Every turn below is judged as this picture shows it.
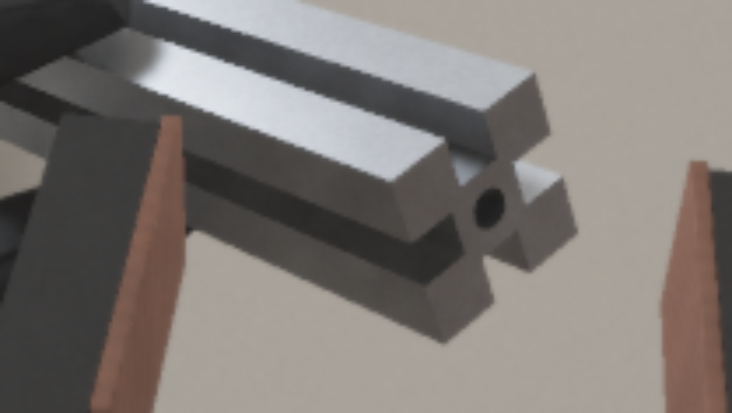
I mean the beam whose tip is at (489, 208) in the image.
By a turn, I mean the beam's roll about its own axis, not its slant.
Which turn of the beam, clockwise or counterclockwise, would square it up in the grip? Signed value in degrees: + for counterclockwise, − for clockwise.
15
